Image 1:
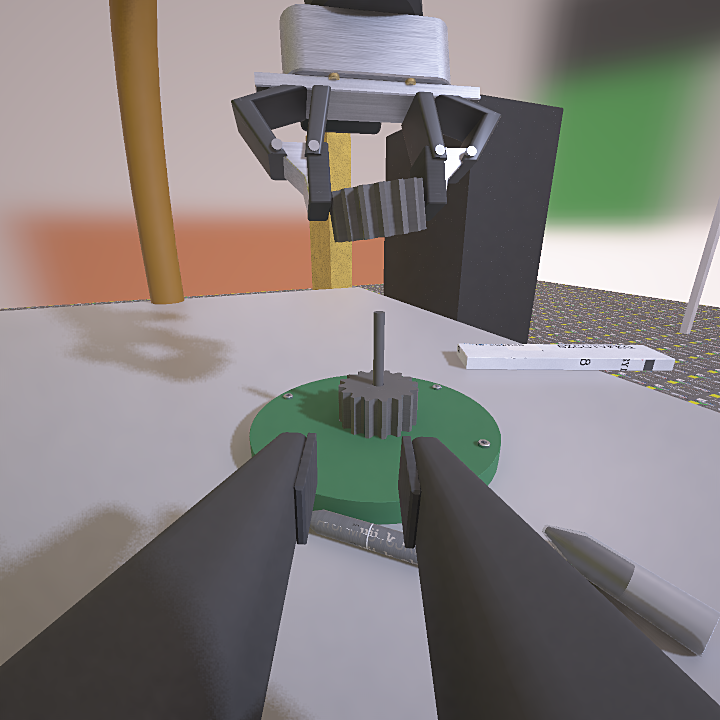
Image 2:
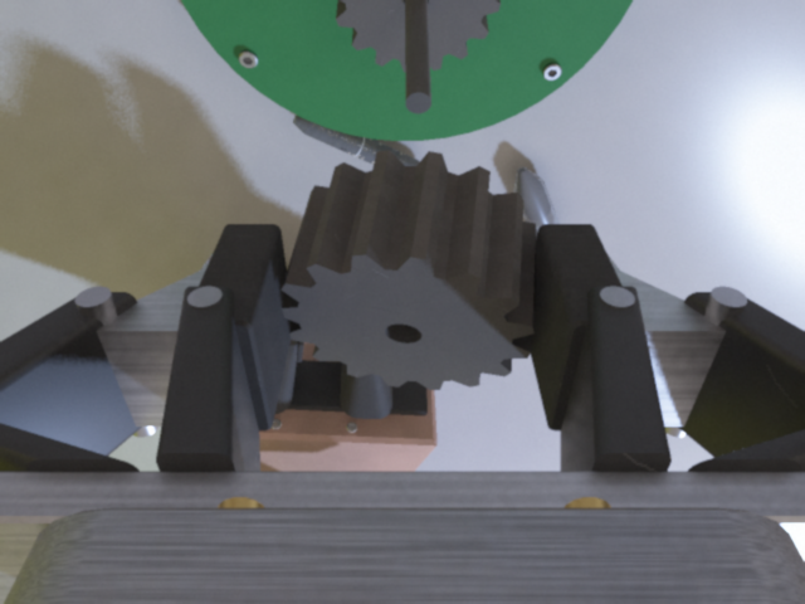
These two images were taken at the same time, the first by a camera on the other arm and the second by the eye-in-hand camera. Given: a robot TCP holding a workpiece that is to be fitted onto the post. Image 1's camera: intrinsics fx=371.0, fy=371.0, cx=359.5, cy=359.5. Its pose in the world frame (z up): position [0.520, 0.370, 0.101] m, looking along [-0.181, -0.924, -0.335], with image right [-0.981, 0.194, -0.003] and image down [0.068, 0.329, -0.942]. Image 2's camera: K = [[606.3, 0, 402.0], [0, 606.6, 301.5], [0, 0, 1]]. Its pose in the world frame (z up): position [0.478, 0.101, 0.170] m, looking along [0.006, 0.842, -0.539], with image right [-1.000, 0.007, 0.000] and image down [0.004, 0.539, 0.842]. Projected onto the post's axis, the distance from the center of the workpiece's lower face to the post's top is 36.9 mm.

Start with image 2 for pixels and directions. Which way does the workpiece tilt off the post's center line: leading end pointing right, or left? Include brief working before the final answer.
Leading end at (419, 237)
20 mm back along its center line: (404, 328)
If it were straight, that would be at (420, 329)
The difference has a component of 16.7 px left
At about 5.89 px/mm, that's 16.7 / 5.89 = 2.8 mm
Its back end leans asin(2.8 / 20) = 8° that way, so its leading end points right
Final answer: Right
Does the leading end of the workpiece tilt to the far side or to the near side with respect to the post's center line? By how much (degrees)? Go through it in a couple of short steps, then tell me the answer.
Leading end at (419, 237)
20 mm back along its center line: (404, 328)
If it were straight, that would be at (420, 329)
The difference has a component of 0.4 px to the near side
At about 2.96 px/mm, that's 0.4 / 2.96 = 0.1 mm
Its back end leans asin(0.1 / 20) = 0° that way
Final answer: 0°
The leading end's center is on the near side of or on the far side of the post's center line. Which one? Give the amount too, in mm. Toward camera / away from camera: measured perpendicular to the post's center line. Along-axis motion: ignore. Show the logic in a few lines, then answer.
Image 2: leading end at (419, 237), post at (418, 103)
Image 1: leading end at (380, 235), post at (379, 312)
Let g be the gap along the axis, d the offset away from image 2's camera, and s the offset to the right in image 2
s ≈ -0.4 mm
In image 2 it looks 23.8 mm out along the axis: 0.63 g + 0.77 d = 23.8
In image 1 it looks 36.0 mm out along the axis: 0.98 g - 0.2 d + 0.06 s = 36.0
Solving: g = 36.9 mm, d = 0.7 mm
Final answer: Far side, 0.7 mm
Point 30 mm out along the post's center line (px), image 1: (380, 250)
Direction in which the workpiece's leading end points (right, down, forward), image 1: [0.14, 0.92, 0.36]
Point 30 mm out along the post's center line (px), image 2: (420, 206)
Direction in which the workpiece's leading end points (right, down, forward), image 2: [0.14, -0.83, 0.54]
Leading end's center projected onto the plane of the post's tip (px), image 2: (416, 105)
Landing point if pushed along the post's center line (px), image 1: (378, 312)
